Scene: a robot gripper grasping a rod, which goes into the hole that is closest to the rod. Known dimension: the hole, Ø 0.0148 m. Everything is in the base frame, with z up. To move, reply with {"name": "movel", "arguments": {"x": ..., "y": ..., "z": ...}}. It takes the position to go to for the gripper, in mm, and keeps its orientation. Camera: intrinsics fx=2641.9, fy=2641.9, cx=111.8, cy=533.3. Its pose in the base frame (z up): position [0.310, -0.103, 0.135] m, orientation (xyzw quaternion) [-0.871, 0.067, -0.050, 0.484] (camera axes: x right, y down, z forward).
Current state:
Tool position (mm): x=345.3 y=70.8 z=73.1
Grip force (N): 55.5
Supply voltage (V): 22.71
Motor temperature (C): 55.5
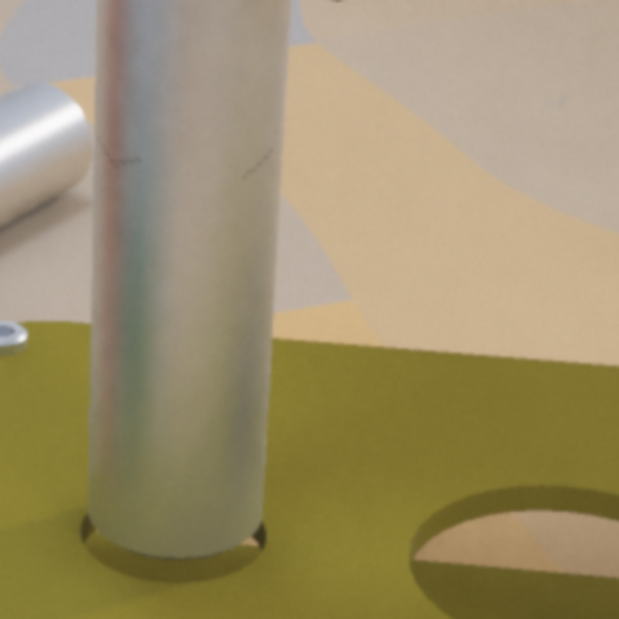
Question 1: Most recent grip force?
55.5 N
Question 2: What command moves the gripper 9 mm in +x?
{"name": "movel", "arguments": {"x": 354.3, "y": 70.8, "z": 73.1}}
